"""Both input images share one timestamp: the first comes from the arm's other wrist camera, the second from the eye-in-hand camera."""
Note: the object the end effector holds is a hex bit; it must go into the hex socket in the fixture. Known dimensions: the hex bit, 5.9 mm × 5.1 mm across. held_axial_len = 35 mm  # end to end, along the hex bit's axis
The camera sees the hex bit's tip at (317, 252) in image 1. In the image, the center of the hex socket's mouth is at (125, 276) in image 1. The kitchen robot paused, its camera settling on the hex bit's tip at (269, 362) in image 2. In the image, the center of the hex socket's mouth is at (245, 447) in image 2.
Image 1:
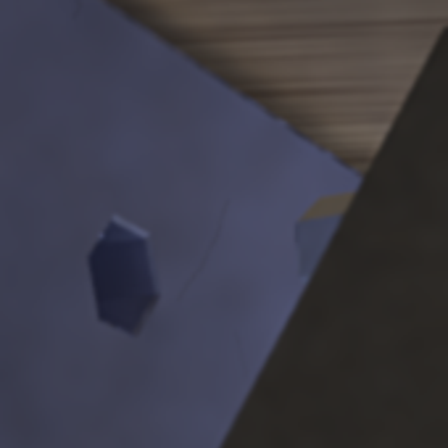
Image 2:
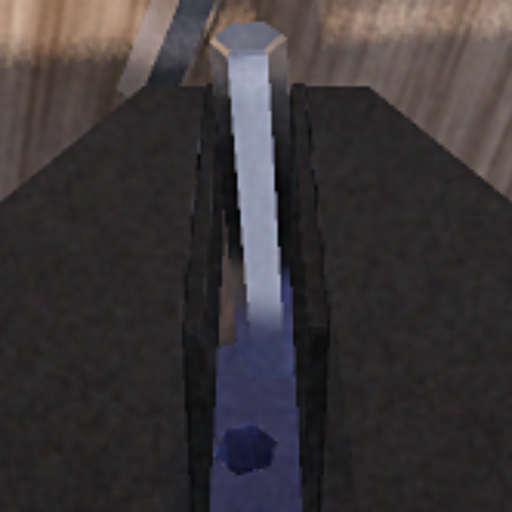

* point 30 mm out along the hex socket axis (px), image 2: (223, 212)
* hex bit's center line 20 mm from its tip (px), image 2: (258, 195)
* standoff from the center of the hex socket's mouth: 10.0 mm
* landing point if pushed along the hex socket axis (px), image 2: (274, 431)
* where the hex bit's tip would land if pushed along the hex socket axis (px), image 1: (162, 275)
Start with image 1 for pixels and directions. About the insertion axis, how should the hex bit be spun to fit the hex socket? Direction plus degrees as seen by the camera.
CCW 15°
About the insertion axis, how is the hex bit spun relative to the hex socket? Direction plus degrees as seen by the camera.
CW 15°
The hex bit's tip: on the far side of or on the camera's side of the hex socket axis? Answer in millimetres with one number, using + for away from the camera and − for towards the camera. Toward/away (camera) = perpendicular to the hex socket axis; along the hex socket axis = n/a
3.5
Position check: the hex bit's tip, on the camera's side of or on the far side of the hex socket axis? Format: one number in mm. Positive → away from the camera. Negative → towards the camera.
3.5
